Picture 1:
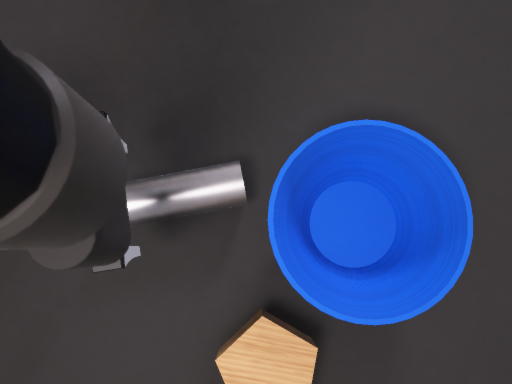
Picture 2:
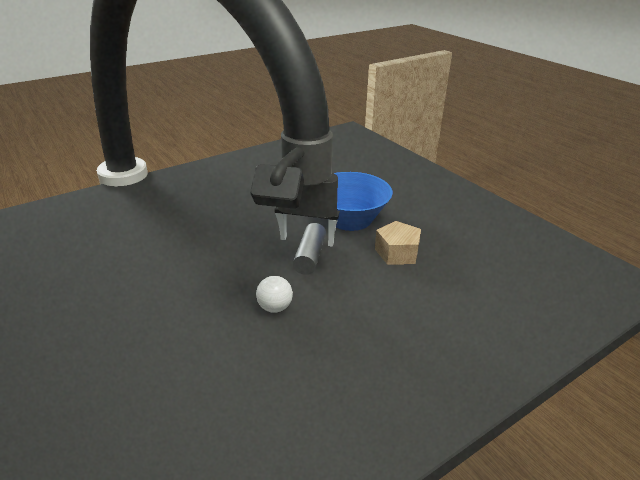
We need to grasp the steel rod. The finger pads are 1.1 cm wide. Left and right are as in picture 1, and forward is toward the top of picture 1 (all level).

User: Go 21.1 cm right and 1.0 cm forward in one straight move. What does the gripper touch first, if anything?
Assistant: The bowl
